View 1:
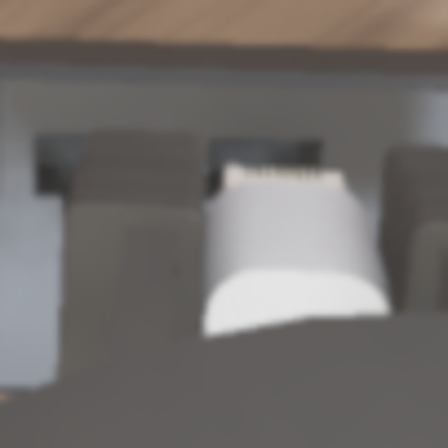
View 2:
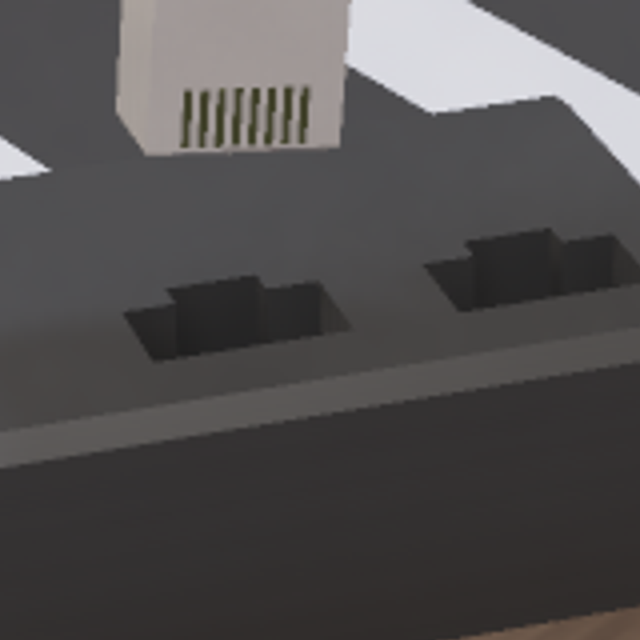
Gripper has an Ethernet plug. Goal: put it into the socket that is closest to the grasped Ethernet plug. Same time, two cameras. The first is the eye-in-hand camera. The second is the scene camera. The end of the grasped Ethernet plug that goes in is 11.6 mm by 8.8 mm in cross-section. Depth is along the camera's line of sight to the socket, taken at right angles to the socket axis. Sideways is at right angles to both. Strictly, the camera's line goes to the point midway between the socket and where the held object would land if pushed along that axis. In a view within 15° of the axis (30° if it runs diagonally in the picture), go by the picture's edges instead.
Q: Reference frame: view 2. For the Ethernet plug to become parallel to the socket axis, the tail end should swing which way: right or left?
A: left

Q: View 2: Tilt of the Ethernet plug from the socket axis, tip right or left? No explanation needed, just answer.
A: left

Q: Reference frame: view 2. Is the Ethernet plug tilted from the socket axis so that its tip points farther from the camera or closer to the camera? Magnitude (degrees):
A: closer, 1.7 deg

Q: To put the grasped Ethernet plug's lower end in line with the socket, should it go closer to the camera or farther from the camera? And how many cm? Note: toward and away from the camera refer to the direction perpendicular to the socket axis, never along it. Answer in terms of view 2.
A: 0.0 cm
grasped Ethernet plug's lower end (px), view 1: [280, 200]
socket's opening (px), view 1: [264, 171]
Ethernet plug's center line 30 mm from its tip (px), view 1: [291, 286]
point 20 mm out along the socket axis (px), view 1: [292, 220]
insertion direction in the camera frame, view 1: [-0.02, -0.27, 0.96]
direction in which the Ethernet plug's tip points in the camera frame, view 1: [0.10, -0.26, 0.96]
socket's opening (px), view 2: [237, 321]
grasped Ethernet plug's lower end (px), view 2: [227, 132]
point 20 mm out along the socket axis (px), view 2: [221, 1]
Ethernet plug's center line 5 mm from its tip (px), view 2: [232, 50]
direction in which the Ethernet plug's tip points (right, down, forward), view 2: [-0.08, 0.85, 0.52]
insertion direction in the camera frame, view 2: [0.03, 0.83, 0.55]
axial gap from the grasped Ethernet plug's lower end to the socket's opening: 1.2 cm
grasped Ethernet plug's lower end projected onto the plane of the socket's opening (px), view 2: [236, 320]
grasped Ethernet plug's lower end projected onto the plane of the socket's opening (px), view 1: [264, 172]
